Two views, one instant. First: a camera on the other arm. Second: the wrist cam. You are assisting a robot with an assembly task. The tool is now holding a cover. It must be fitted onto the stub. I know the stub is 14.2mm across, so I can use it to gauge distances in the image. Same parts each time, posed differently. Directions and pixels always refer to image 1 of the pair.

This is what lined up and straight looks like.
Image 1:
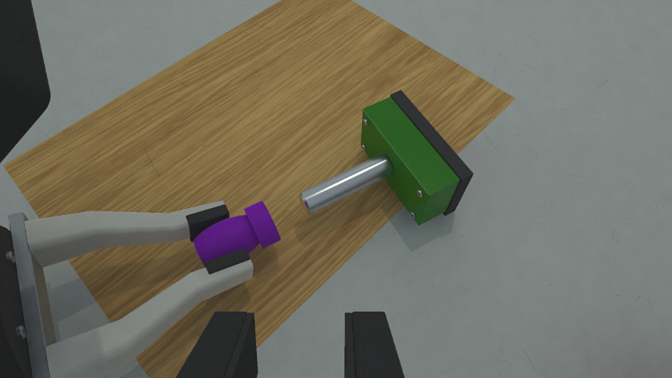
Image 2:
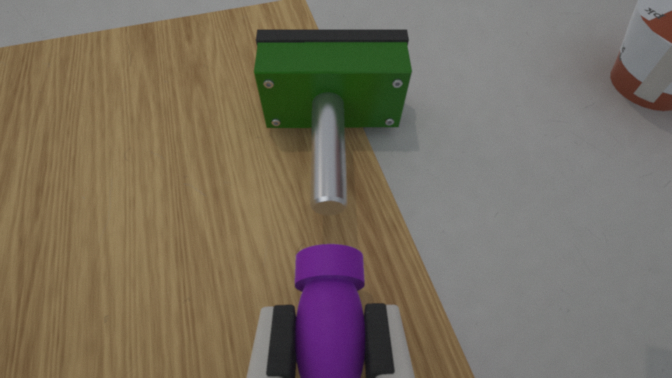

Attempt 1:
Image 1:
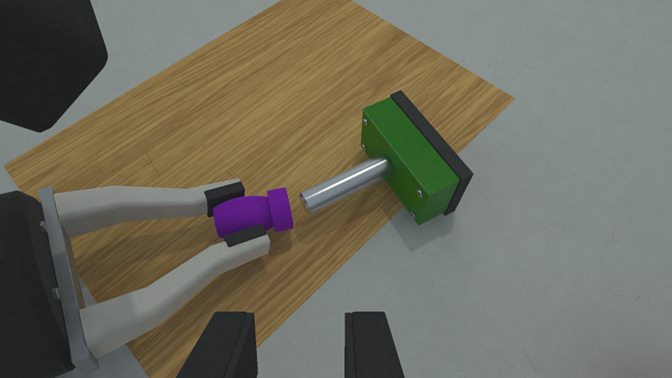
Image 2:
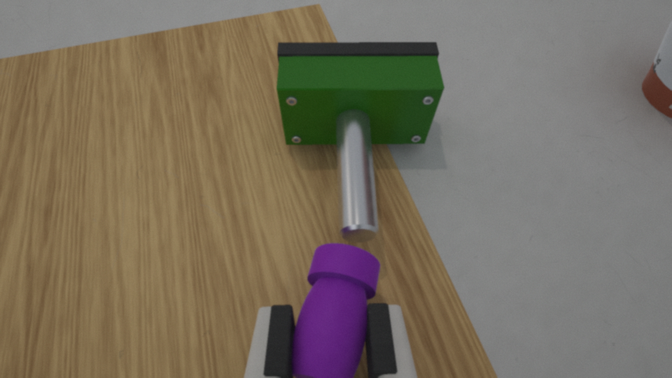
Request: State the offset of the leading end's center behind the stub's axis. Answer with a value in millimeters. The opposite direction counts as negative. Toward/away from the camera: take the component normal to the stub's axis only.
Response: 5.6
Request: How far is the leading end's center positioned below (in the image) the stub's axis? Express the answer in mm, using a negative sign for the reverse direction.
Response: -1.9
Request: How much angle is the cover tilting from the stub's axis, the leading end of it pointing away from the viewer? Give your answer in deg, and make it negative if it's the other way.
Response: -4
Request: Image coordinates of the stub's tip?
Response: [303, 204]

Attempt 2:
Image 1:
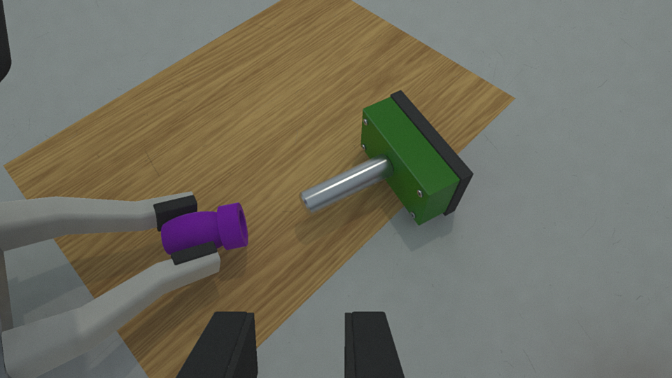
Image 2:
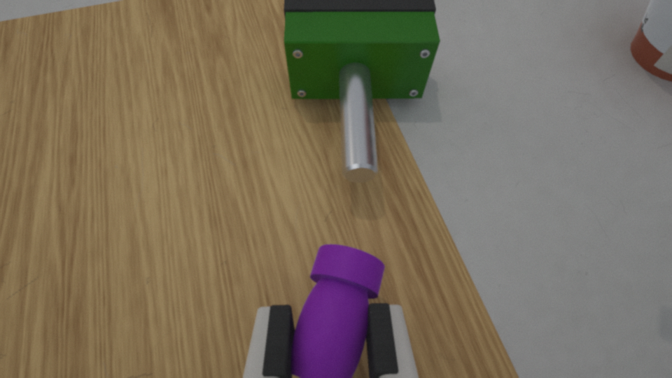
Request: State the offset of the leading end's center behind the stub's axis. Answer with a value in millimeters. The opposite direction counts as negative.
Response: 1.2
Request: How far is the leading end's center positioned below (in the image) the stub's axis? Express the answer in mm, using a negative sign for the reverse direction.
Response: -4.7
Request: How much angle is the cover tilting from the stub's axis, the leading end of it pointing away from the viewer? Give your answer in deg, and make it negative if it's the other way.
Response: -9
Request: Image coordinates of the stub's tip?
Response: [303, 204]

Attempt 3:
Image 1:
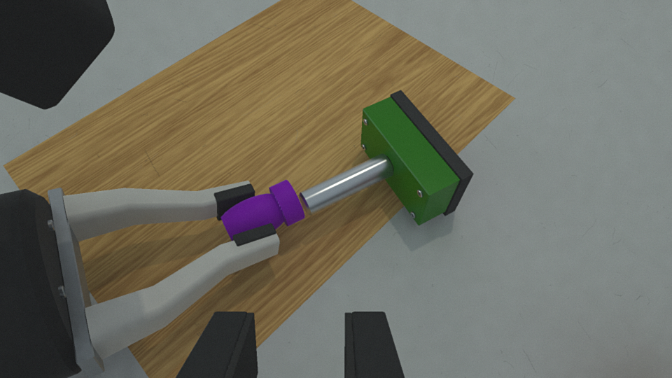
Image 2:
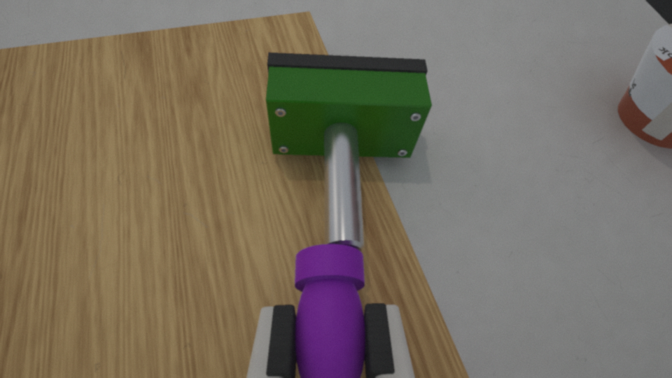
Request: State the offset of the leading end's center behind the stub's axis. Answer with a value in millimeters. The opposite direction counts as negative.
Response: 2.4
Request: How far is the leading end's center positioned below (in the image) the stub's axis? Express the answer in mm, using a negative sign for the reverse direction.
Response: -4.9
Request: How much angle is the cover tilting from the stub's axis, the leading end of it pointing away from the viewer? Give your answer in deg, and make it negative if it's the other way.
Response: 0
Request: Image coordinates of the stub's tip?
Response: [303, 204]

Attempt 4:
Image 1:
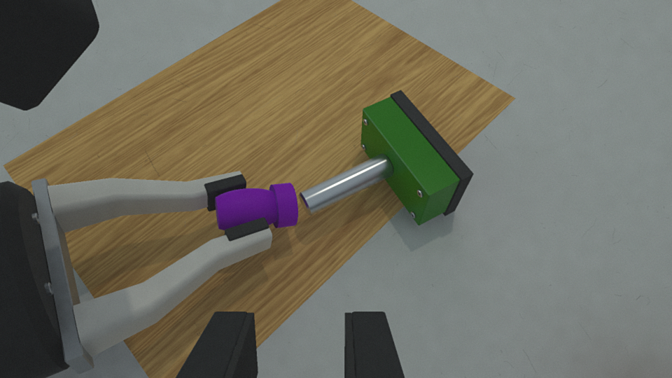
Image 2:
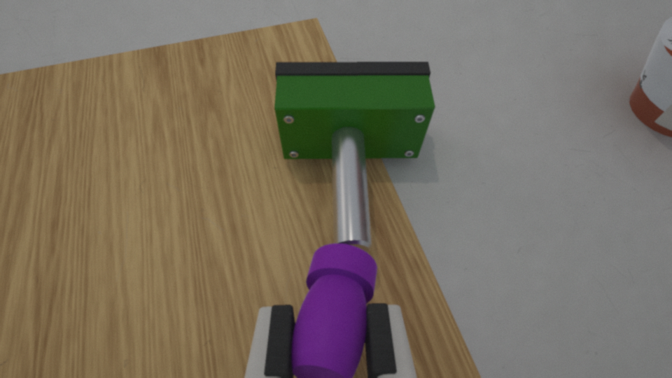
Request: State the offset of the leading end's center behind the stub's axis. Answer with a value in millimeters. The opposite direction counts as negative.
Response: 1.2
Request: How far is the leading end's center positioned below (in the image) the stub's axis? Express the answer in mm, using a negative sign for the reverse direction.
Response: -3.0
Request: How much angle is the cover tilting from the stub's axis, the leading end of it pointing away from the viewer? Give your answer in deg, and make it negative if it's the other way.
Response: 8
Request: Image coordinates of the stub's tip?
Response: [303, 204]

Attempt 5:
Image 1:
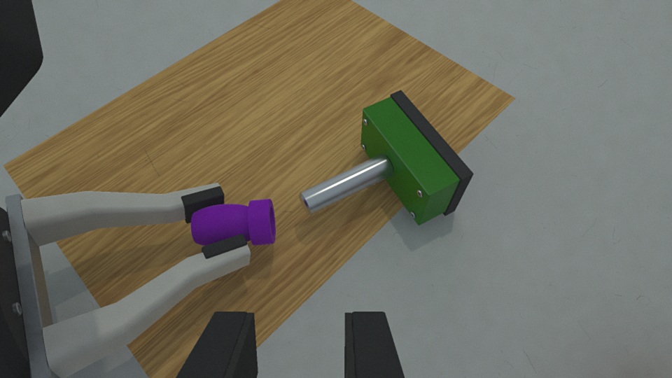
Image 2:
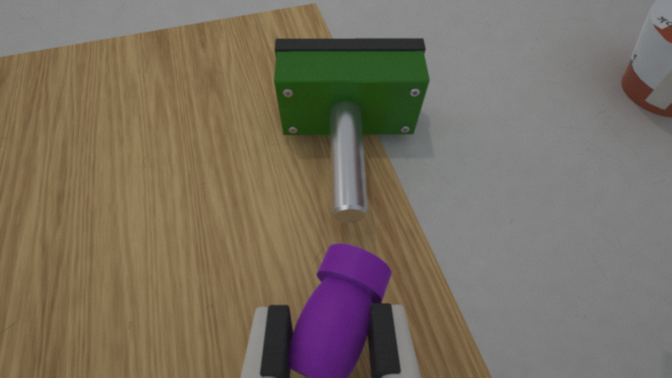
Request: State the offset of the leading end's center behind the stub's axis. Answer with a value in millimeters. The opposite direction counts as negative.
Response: -4.3
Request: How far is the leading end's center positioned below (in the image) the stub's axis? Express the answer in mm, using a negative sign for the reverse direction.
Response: 0.6
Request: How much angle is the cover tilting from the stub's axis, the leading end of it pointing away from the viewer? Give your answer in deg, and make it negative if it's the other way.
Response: -12
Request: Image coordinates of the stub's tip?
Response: [303, 204]
